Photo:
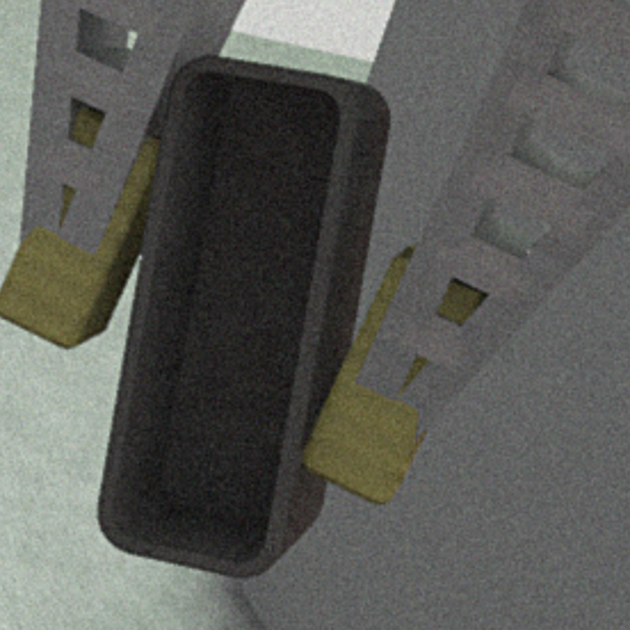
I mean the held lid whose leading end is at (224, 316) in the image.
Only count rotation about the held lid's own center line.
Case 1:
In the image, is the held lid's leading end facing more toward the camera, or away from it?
toward

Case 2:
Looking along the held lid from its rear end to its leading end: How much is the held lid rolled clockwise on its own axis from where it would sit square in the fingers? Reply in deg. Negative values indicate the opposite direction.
15

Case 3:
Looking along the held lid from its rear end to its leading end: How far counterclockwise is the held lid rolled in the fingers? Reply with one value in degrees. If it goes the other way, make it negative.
-15

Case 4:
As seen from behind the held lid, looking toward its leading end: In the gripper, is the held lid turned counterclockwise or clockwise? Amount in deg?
clockwise, 15 degrees

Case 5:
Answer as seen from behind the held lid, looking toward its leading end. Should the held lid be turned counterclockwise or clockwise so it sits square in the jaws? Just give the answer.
counterclockwise
